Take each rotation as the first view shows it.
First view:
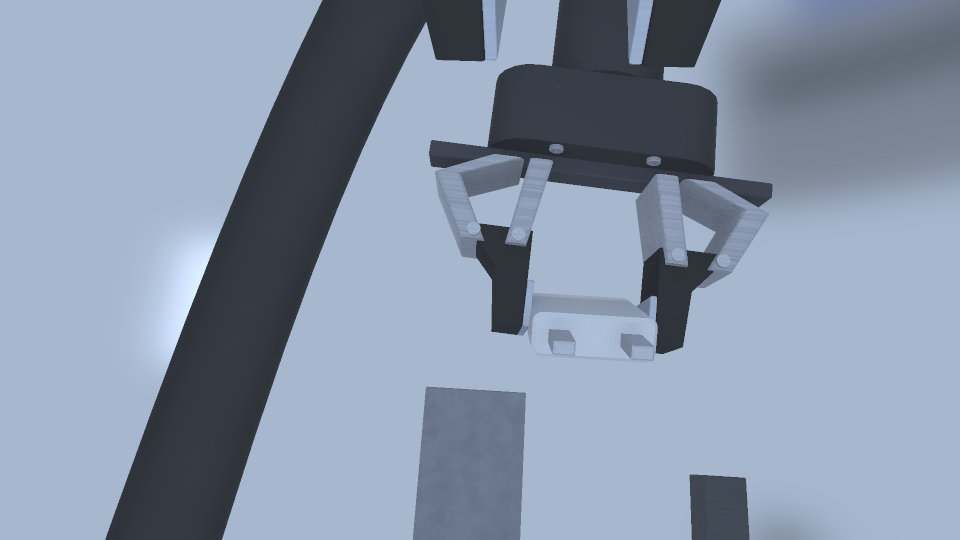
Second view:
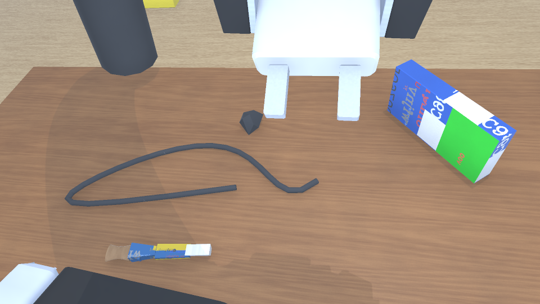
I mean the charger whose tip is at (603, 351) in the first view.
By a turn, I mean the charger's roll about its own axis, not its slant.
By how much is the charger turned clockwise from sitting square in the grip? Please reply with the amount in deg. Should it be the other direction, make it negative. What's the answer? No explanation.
-4.1
